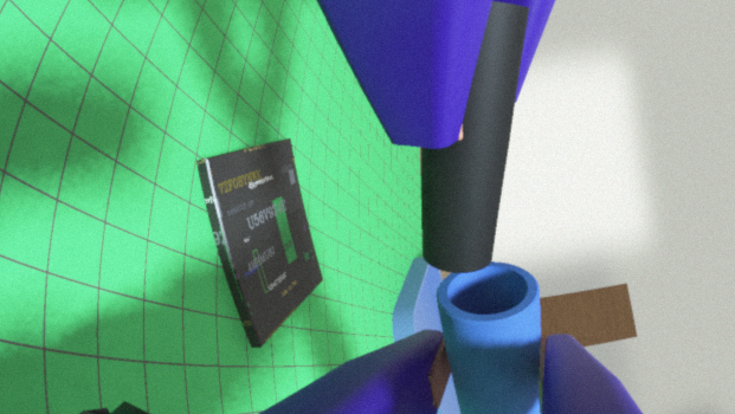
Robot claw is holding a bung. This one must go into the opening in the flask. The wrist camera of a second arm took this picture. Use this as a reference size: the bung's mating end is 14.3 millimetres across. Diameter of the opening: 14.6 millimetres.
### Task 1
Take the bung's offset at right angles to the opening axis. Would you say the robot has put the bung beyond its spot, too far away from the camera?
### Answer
Yes
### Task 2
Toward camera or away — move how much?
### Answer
3 mm toward the camera.
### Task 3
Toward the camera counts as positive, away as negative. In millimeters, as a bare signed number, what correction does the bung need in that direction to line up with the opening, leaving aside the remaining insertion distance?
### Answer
3
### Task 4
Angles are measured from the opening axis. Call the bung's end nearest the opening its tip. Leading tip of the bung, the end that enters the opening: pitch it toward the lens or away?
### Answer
Away
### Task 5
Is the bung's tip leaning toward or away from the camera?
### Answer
It's leaning toward the camera.
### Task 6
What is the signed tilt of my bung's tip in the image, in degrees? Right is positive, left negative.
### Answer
-8.7°
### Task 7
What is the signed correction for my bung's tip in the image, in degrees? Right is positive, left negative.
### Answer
8.7°
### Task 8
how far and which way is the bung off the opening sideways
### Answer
5 mm left
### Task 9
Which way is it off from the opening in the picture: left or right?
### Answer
Left
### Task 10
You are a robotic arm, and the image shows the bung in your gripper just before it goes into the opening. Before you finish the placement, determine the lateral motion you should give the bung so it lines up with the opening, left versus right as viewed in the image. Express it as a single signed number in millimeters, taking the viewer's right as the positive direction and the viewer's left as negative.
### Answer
+5 mm
